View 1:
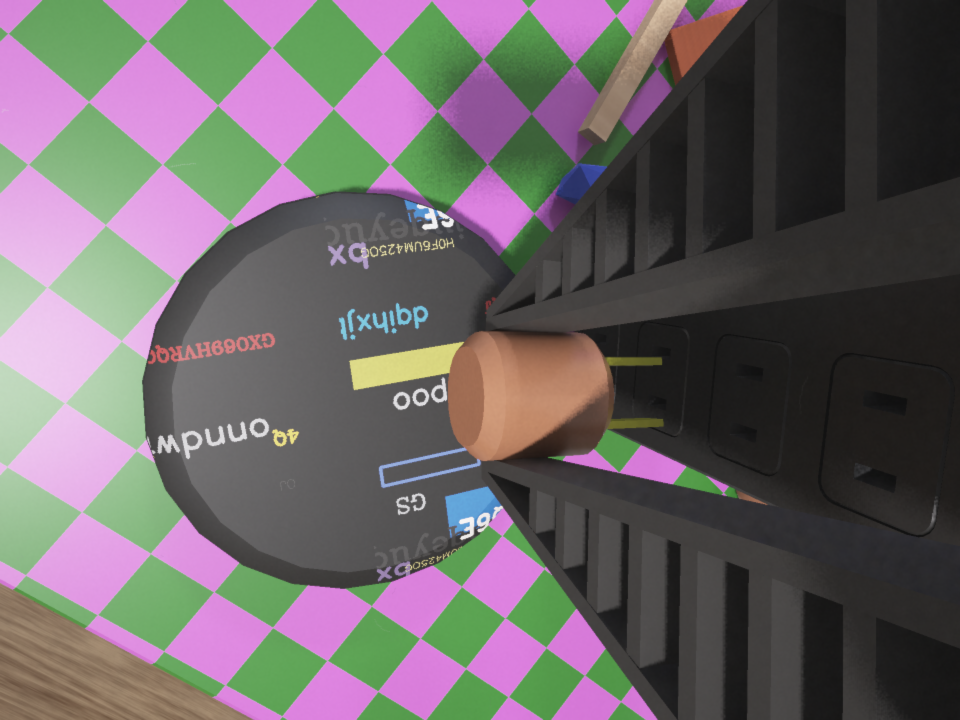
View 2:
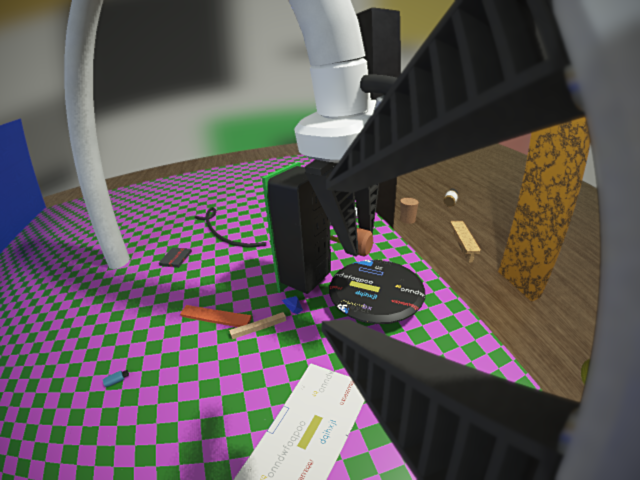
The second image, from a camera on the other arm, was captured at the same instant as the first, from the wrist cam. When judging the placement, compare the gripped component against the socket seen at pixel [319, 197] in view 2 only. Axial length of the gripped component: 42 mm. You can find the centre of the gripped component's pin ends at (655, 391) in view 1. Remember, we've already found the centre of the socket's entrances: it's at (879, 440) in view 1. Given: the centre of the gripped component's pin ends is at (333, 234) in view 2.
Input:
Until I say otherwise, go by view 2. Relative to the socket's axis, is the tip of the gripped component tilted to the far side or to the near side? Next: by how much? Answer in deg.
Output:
0°
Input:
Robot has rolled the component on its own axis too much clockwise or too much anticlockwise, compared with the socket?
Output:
anticlockwise
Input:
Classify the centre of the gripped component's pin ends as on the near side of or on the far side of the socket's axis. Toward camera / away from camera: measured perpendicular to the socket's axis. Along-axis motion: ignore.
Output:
far side
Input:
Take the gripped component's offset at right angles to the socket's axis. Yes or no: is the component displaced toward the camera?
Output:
No
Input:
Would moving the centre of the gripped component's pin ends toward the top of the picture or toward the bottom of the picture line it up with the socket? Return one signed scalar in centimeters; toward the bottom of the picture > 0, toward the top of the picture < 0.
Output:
-3.35
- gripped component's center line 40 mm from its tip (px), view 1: (475, 395)
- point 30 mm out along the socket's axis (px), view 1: (730, 449)
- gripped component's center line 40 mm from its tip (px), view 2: (367, 244)
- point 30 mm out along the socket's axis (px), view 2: (344, 203)
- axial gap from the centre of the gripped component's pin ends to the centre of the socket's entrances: 1.70 cm
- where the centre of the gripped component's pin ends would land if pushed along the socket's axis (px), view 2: (320, 230)
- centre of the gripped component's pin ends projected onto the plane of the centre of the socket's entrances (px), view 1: (720, 390)
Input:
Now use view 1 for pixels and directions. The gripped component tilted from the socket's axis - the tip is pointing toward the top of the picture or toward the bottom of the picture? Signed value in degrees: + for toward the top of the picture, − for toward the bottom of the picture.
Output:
0
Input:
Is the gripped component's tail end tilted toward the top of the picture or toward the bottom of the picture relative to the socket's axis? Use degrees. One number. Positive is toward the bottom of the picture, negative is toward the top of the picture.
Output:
0
